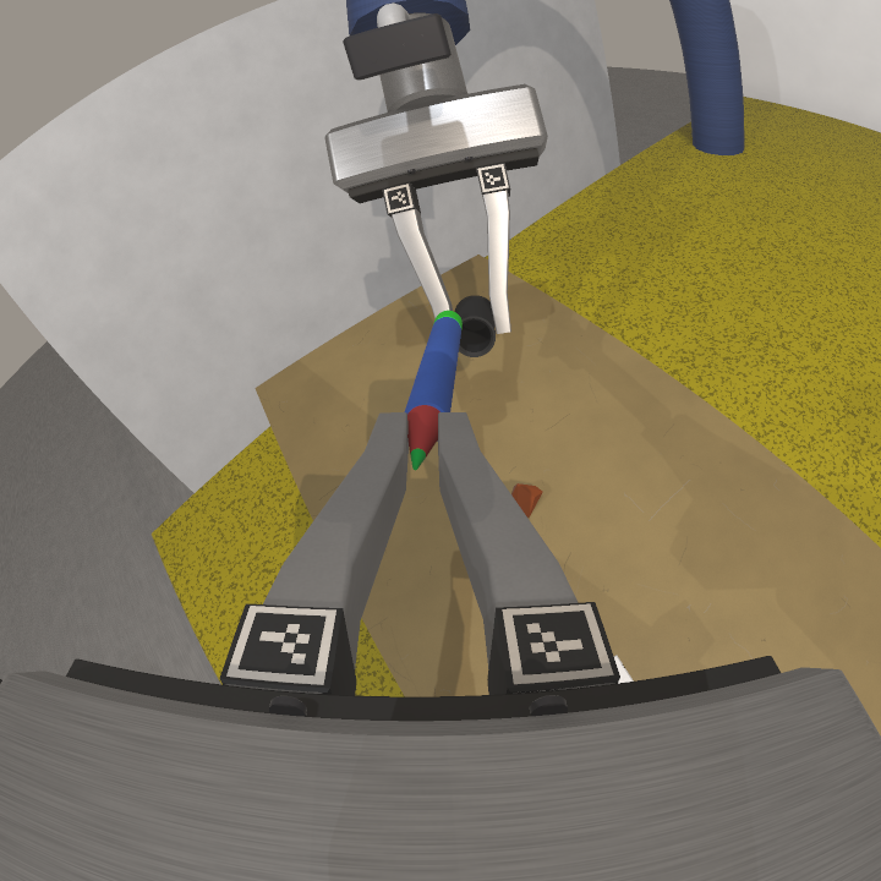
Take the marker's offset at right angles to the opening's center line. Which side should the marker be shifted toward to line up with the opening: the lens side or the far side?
the far side
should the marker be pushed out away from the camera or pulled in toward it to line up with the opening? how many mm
pushed out away from the camera, 6.2 mm
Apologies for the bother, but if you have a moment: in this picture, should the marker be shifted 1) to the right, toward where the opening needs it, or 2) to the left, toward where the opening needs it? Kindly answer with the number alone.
1
